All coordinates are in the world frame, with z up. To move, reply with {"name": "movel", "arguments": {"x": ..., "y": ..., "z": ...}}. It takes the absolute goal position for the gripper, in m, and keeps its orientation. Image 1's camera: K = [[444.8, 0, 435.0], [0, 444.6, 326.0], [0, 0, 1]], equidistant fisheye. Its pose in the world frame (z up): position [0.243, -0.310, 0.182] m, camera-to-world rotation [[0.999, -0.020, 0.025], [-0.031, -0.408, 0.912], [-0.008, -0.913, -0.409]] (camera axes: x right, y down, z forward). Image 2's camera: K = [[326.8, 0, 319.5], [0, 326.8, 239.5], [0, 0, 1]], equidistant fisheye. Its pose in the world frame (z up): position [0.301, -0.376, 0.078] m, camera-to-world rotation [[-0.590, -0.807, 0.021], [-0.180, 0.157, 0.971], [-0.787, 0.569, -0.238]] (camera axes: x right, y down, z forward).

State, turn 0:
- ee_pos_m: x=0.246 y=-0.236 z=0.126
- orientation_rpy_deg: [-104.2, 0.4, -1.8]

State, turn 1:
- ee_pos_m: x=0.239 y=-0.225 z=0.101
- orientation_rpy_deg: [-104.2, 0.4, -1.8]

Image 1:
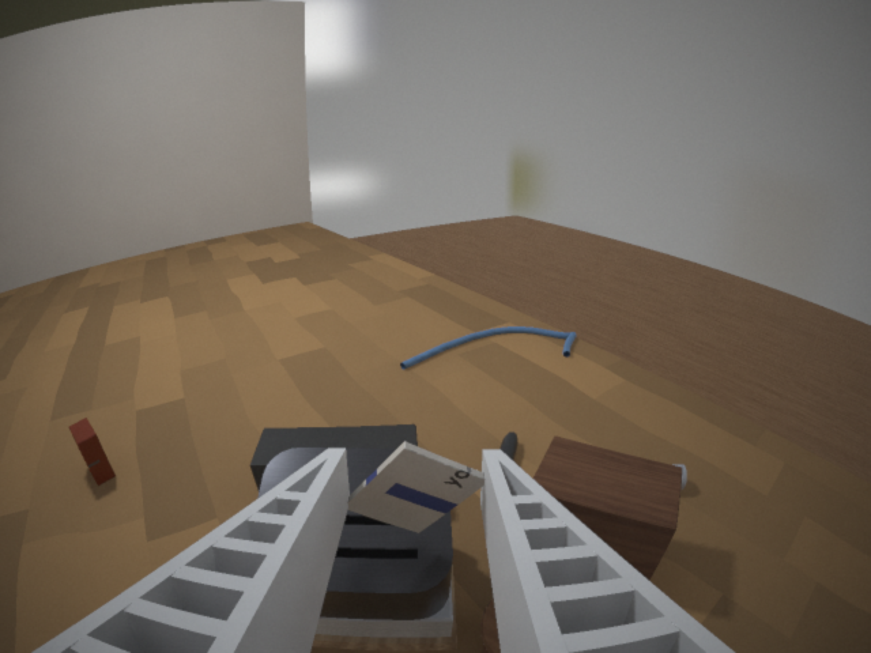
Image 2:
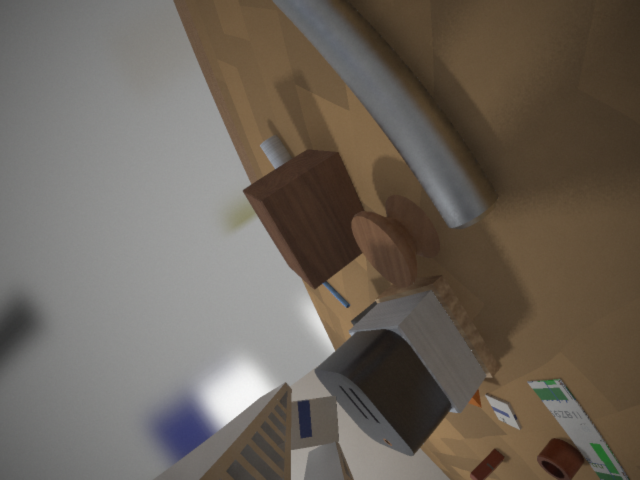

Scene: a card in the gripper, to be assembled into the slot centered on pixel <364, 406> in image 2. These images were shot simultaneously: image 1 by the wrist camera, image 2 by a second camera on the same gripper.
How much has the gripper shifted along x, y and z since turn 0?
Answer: x=-0.007 y=0.011 z=-0.025
